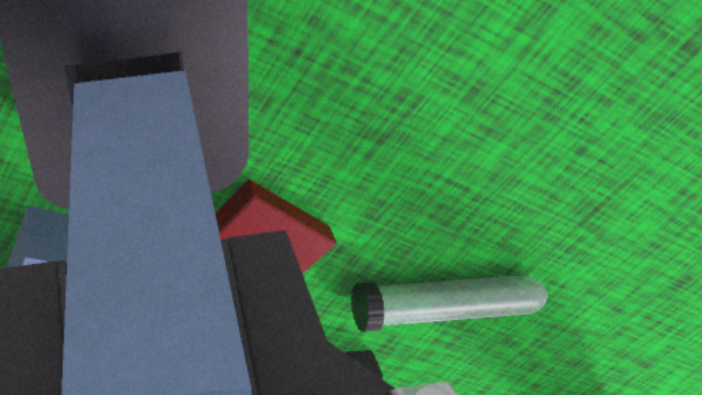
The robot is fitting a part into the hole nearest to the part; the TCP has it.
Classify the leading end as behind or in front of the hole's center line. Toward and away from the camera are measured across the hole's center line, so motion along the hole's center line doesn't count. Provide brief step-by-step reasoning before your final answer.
Leading end at (135, 124), hole at (129, 109)
Gap along the axis ≈ 10.4 mm
Pushed straight in, it lands at (131, 98)
Its miss has a component of 10.7 px toward the viewer
Scale that way ≈ 4.1 px/mm
Offset = 10.7 / 4.1 = 2.6 mm
Answer: In front

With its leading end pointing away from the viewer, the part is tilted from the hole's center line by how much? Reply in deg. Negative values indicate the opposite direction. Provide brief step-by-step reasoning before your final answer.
If it were straight, the part would be seen about 33° from end-on
It's seen about 32° from end-on
Its back end leans 33 - 32 = 1° toward the viewer, so its leading end points away from the viewer
Answer: 1

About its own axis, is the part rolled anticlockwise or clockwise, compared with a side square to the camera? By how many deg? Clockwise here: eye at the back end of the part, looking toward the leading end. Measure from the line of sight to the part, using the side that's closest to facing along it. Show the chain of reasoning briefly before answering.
Across its leading end, its midline runs from (82, 130) to (189, 118)
Square to the camera, that would run from (82, 129) to (189, 120)
So it's rolled about 2° anticlockwise
Answer: Anticlockwise, 2°

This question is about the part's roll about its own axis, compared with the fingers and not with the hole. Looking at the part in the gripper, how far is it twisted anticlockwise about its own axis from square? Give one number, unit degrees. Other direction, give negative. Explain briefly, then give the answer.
Across its leading end, its midline runs from (82, 130) to (189, 118)
Square in the fingers, that would run from (82, 130) to (189, 118)
So it's rolled about 0°
Answer: 0

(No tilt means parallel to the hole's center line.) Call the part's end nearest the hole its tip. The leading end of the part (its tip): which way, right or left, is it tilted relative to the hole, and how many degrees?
Right, 2°

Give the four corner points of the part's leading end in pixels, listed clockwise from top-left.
(74, 83), (185, 70), (192, 162), (90, 174)

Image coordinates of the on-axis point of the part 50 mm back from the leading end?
(151, 303)

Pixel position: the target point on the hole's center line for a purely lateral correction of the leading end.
(133, 136)

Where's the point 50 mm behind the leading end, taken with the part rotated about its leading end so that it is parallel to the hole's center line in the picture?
(163, 306)

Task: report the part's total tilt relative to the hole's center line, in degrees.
2°
